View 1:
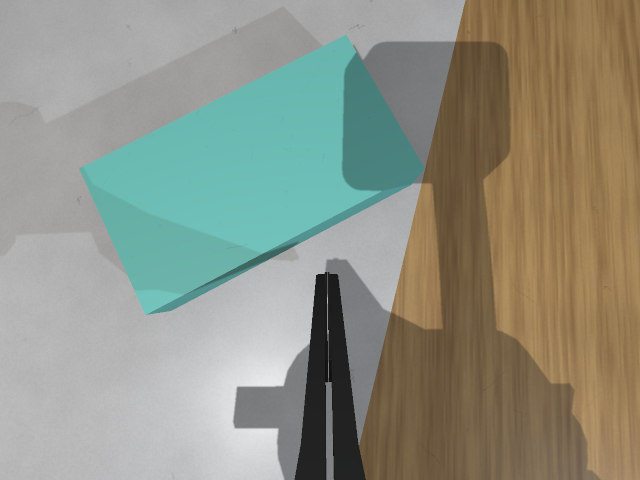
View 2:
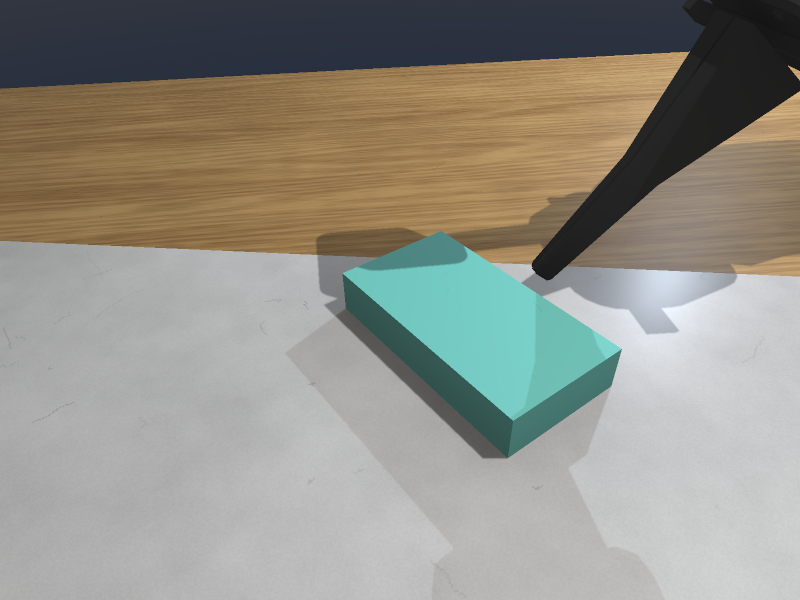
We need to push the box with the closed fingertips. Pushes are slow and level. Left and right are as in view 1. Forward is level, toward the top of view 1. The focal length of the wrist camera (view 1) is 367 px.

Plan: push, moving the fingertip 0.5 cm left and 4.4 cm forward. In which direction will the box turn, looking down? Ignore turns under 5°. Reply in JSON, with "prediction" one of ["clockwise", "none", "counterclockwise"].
{"prediction": "counterclockwise"}

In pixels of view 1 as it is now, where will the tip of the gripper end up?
[312, 161]

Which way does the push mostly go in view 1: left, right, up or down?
up

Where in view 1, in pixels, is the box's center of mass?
[255, 177]

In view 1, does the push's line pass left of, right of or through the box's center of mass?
Right of it
